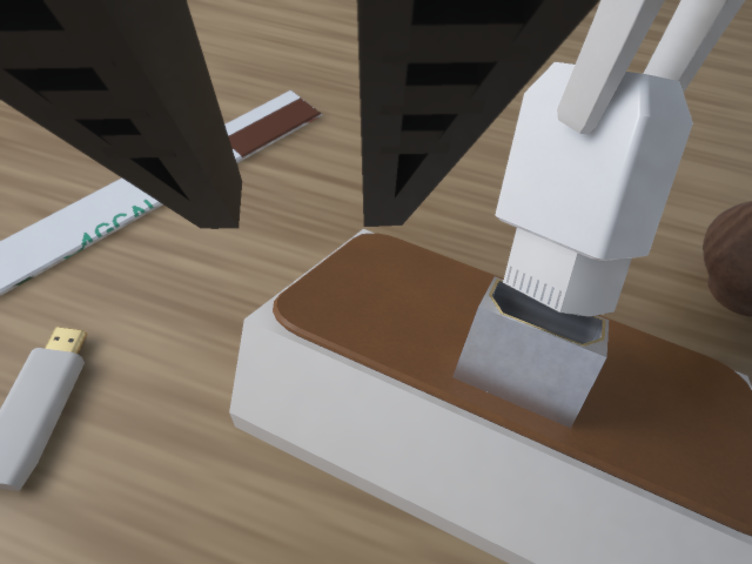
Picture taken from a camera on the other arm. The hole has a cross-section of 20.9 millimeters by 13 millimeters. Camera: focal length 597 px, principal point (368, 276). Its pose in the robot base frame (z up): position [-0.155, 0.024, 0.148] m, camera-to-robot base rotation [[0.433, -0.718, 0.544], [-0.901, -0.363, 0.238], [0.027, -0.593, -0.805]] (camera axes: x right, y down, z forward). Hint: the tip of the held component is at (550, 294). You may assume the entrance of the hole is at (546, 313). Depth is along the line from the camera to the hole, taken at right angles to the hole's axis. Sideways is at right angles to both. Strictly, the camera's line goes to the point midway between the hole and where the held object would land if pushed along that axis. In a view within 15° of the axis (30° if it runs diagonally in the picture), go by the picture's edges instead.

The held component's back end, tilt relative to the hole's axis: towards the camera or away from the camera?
Away
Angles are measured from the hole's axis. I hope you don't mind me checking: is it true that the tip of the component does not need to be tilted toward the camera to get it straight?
Yes
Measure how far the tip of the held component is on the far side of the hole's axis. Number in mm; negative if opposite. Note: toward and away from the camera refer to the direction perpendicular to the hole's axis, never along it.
+5.4
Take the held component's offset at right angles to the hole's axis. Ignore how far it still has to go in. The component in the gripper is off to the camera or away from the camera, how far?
Away from the camera, 5.4 mm.
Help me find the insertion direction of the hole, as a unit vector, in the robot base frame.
[-0.47, 0.00, -0.88]
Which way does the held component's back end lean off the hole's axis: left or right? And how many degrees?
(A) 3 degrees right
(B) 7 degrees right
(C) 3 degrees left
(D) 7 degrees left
D
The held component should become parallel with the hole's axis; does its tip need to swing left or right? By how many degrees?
7 degrees left
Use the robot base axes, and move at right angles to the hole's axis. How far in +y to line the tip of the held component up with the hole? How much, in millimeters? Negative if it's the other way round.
-0.3
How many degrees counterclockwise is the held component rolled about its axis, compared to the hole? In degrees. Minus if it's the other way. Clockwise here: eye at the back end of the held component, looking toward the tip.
-35
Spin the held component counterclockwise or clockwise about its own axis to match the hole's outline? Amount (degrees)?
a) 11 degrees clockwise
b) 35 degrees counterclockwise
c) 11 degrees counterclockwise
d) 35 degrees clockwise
b
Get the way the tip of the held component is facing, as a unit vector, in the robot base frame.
[-0.55, -0.11, -0.83]
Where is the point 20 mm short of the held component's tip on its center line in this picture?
(579, 194)
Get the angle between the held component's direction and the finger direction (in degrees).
15
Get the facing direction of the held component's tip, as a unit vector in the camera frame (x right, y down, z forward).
[-0.16, 0.93, 0.34]
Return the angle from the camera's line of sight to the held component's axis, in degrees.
72
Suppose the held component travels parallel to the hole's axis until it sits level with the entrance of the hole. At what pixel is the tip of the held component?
(547, 301)
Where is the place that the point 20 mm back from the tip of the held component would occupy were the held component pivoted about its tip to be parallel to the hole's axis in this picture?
(591, 200)
